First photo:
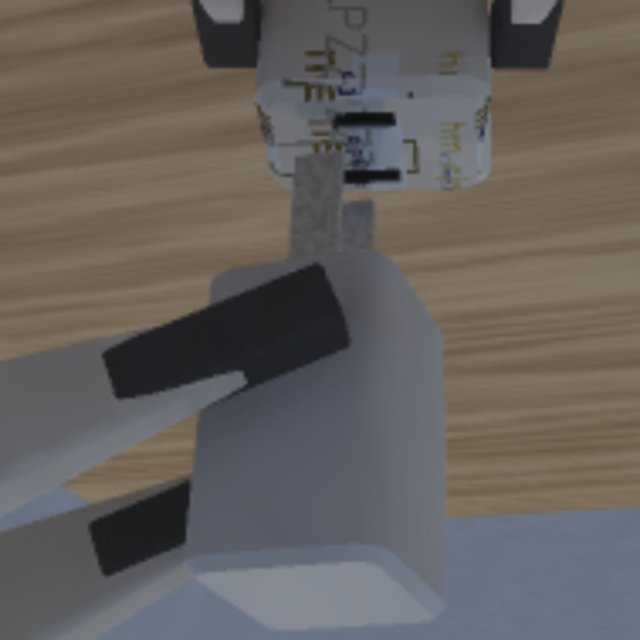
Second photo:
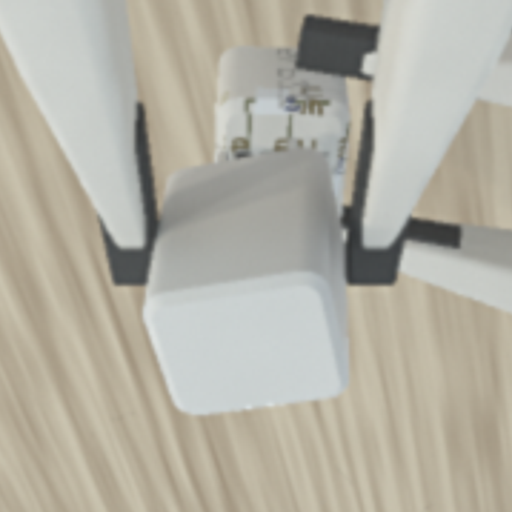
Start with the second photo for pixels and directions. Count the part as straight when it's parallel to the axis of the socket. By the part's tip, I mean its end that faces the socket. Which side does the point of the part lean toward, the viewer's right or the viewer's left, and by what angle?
The viewer's right, 2.2°
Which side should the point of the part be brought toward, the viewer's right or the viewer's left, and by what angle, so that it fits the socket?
The viewer's left, 2.2°
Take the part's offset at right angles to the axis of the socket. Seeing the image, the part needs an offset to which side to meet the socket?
The right
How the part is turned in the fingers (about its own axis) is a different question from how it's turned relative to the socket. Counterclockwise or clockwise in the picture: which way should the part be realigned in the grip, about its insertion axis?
clockwise
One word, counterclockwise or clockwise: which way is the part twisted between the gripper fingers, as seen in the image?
counterclockwise
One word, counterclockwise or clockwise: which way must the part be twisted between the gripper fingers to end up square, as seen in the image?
clockwise
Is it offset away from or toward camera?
Toward
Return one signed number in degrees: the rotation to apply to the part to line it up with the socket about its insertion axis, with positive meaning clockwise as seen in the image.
14.6
